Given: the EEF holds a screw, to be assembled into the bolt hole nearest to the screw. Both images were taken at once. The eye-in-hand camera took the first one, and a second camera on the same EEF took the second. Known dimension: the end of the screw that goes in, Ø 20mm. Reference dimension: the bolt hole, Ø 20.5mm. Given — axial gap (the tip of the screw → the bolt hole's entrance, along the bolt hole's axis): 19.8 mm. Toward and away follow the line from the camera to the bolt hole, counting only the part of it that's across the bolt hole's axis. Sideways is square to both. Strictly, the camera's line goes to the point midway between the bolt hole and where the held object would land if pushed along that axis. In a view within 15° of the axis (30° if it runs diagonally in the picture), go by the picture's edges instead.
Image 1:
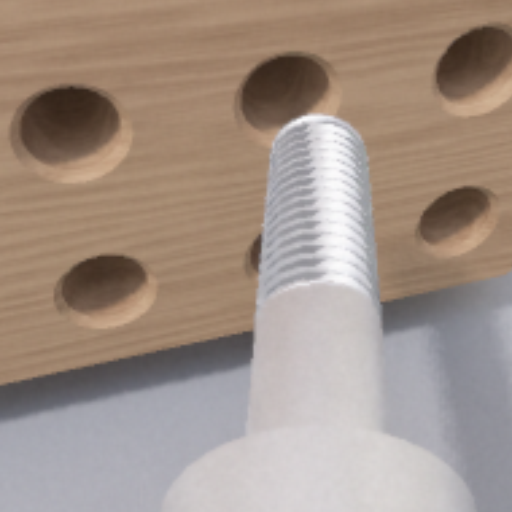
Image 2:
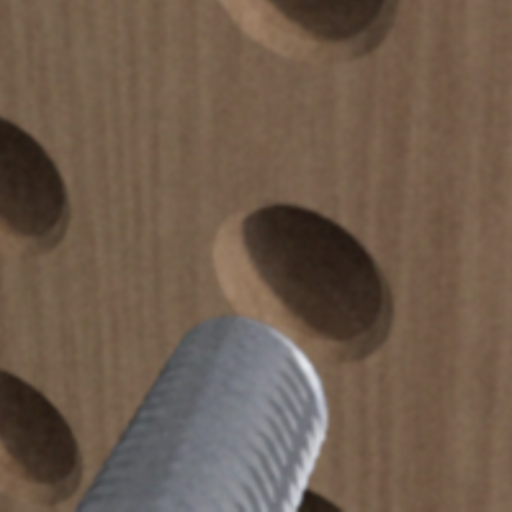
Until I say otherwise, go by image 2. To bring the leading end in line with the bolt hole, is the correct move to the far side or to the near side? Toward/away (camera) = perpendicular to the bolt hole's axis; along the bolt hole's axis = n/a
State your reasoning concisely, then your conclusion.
Image 2: leading end at x=247, y=393, bolt hole at x=301, y=282
Image 1: leading end at x=318, y=154, bolt hole at x=288, y=101
Let g be the gap along the axis, d the offset away from image 2's camera, and s the offset to the right in image 2
s ≈ -0.3 mm
In image 2 it looks 14.4 mm out along the axis: 0.69 g + 0.72 d = 14.4
In image 1 it looks 0.6 mm across the axis (right is positive): 0.76 d + 0.65 s = 0.6
Solving: g = 19.8 mm, d = 1.0 mm
=> Near side
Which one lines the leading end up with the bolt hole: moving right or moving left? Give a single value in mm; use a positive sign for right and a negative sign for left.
0.3
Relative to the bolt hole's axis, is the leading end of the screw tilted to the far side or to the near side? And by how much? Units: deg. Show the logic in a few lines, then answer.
If it were straight, the screw would be seen about 48° from end-on
It's seen about 30° from end-on
Its back end leans 48 - 30 = 18° to the near side, so its leading end points to the far side
=> Far side, 18°
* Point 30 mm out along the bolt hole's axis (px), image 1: x=329, y=183
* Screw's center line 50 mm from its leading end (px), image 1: x=318, y=325
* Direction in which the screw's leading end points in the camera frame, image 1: [-0.01, -0.58, 0.81]
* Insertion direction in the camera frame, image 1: [-0.29, -0.62, 0.73]
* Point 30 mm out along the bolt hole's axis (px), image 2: x=223, y=452
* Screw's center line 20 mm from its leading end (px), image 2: x=203, y=480
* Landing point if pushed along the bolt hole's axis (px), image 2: x=296, y=286
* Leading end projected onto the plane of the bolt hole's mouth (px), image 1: x=292, y=103
